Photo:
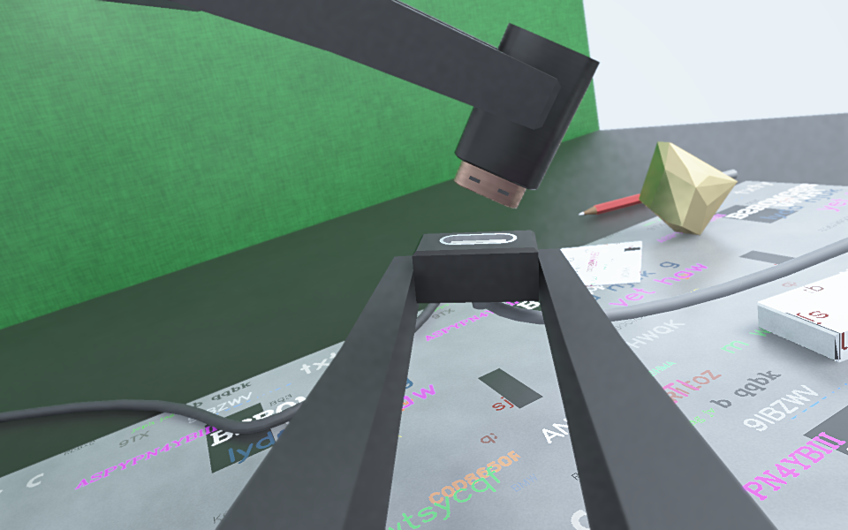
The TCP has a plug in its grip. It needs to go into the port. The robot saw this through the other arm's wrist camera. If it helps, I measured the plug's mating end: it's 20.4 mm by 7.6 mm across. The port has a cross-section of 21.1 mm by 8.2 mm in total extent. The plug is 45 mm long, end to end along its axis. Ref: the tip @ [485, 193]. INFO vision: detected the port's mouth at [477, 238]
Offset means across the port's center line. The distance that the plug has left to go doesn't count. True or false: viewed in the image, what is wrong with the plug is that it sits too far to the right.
True
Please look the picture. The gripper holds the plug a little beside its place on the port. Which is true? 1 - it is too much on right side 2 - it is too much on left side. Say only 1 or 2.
1
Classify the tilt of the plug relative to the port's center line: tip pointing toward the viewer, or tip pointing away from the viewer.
Away
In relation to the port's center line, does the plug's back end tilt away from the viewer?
No
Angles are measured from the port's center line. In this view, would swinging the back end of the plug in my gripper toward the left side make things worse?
No
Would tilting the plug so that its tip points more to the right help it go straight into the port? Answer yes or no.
yes
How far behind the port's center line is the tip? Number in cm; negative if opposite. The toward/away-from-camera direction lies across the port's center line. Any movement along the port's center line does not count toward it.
+0.2
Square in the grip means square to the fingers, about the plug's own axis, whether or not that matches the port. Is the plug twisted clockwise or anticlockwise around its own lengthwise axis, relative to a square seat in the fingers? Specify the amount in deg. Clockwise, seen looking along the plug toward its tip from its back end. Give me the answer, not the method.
0°
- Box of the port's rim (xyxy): [443, 234, 513, 243]
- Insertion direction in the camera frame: [0.07, 0.94, 0.33]
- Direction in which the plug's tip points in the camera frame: [-0.36, 0.84, 0.40]
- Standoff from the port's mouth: 1.3 cm
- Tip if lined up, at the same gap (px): [475, 195]
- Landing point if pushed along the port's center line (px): [486, 237]
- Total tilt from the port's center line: 26°
